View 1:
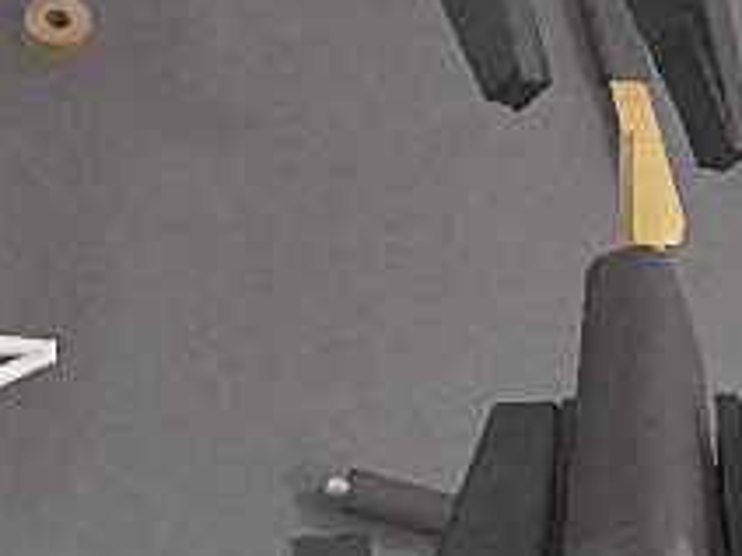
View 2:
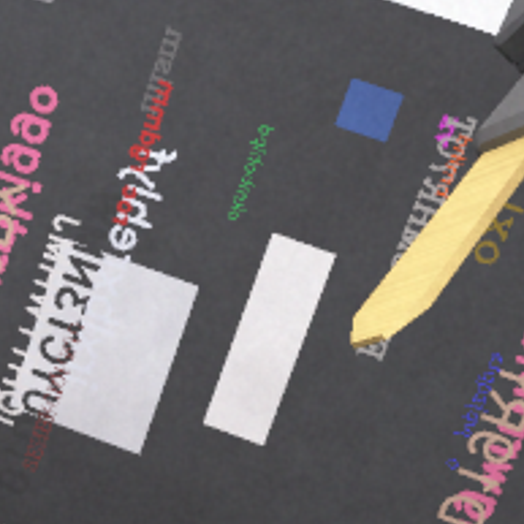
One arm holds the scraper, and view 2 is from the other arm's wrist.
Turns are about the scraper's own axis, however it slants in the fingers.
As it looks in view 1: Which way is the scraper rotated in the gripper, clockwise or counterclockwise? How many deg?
Counterclockwise, 17 degrees
